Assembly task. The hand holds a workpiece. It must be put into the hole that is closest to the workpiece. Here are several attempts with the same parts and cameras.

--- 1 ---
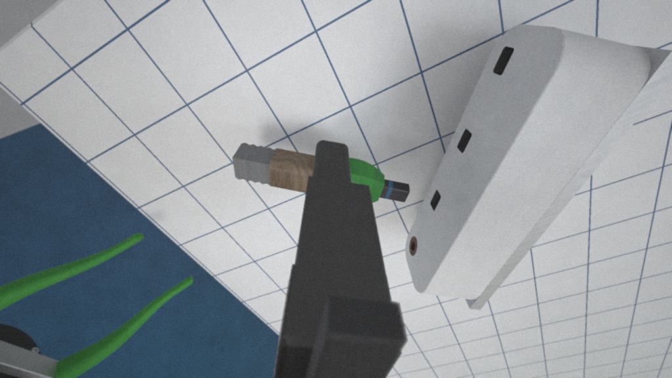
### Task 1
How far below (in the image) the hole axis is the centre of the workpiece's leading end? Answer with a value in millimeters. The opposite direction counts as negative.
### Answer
-1.3
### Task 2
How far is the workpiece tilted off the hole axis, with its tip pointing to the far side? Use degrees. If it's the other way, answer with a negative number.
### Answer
-5
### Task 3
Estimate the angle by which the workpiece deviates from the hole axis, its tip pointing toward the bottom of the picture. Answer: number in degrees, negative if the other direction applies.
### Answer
2
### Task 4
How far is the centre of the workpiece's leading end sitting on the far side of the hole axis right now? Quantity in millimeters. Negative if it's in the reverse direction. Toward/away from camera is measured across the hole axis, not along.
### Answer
1.8
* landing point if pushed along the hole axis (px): [434, 197]

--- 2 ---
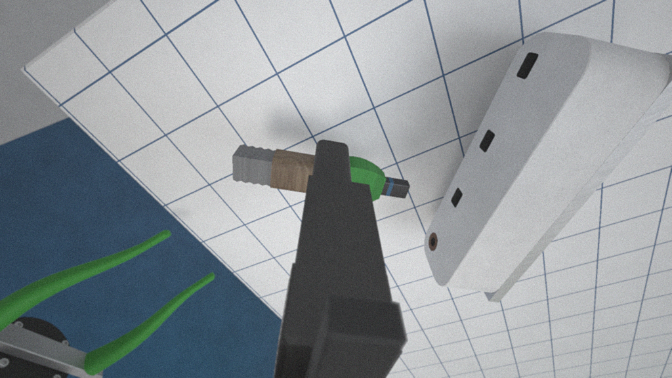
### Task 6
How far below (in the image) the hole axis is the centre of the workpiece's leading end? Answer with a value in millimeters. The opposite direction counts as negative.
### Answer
0.0
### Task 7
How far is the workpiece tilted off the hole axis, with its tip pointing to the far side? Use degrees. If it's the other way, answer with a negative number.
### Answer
0
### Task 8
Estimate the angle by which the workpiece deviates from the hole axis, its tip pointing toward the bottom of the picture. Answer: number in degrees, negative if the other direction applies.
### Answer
0
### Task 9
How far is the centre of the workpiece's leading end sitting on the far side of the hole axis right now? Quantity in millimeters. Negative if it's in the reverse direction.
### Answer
0.0
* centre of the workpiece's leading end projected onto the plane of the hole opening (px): [456, 197]

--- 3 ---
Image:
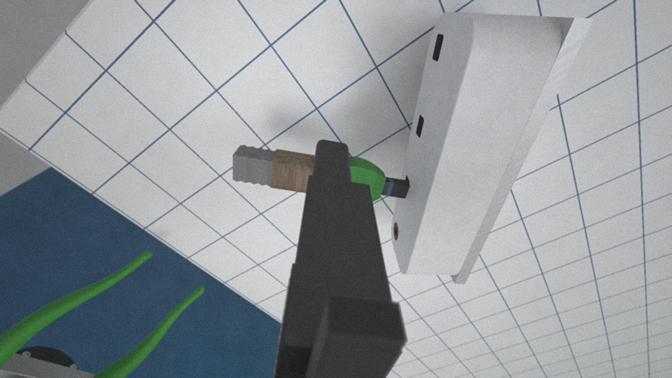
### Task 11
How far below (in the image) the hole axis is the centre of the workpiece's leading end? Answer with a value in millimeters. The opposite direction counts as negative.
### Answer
2.3
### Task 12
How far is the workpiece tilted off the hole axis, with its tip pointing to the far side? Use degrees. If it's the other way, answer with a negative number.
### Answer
3
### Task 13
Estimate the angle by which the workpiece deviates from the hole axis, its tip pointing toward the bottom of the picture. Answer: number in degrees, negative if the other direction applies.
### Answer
8
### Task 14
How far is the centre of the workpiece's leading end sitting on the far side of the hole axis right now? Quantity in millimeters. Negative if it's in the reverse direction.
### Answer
-3.6
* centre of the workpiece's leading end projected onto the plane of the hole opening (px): [408, 189]

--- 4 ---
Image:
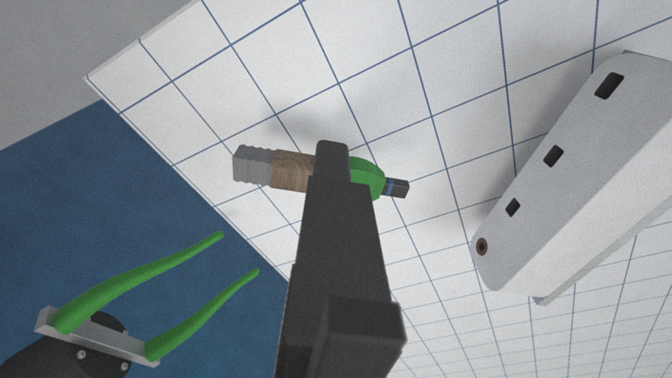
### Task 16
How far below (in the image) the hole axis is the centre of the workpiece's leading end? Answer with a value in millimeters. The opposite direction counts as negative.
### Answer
-0.5
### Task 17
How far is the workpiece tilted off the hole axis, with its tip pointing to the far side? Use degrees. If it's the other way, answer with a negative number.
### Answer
0
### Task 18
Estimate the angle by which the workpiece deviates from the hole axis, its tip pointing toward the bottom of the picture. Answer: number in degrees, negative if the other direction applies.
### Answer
0
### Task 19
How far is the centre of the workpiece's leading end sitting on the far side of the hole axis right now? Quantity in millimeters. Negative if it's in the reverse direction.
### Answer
0.1
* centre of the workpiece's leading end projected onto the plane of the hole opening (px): [512, 206]
